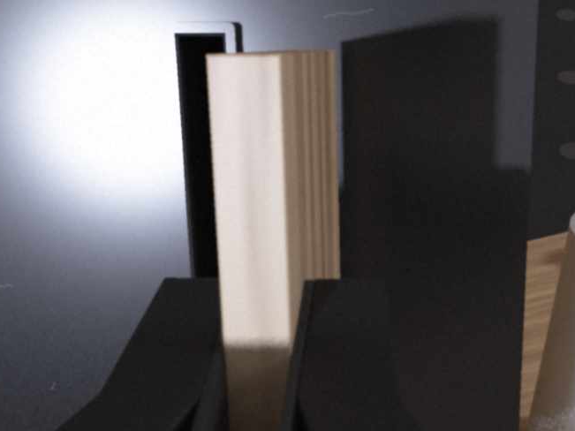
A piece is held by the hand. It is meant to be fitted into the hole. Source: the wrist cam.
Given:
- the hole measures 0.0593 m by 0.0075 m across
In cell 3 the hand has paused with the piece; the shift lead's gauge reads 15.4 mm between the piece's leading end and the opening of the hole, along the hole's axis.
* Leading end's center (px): (318, 241)
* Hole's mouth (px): (210, 213)
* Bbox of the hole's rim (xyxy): [177, 35, 240, 373]
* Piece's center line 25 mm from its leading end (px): (300, 279)
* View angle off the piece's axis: 13°
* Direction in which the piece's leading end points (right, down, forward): [0.02, -0.30, 0.95]
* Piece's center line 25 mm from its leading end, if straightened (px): (299, 279)
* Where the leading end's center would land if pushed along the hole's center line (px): (327, 223)
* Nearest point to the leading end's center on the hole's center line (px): (189, 231)
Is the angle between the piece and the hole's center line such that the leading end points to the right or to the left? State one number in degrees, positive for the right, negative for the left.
0
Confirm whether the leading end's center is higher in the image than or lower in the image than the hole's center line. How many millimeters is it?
Lower, 2 mm
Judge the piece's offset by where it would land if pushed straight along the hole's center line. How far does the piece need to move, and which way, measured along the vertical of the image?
2 mm toward the top
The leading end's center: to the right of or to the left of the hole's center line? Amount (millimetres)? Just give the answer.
Right, 21 mm
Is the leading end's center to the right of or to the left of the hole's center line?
Right
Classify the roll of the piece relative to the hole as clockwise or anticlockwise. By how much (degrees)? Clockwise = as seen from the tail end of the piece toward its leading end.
0°
